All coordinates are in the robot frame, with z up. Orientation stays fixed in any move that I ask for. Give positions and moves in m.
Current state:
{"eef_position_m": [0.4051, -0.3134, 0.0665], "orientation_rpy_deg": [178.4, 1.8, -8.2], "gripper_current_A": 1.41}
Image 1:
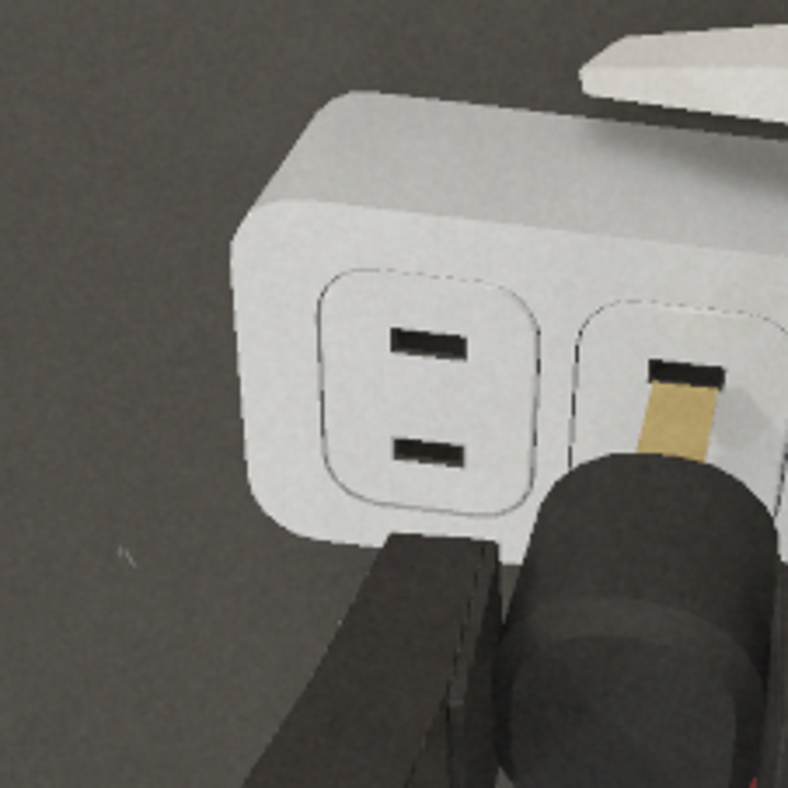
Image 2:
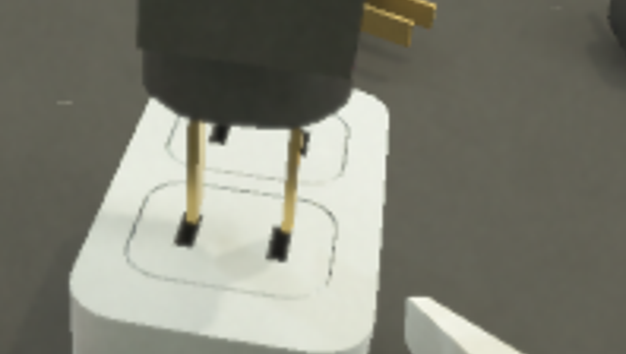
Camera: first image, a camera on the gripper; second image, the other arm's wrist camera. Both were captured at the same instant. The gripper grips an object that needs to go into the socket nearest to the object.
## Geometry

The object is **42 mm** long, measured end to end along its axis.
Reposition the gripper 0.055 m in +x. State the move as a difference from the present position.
[0.0550, 0.0000, 0.0000]
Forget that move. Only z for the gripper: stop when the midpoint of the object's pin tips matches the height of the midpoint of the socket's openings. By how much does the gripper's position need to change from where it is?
[0.0000, 0.0000, -0.0041]
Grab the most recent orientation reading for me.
[178.4, 1.8, -8.2]
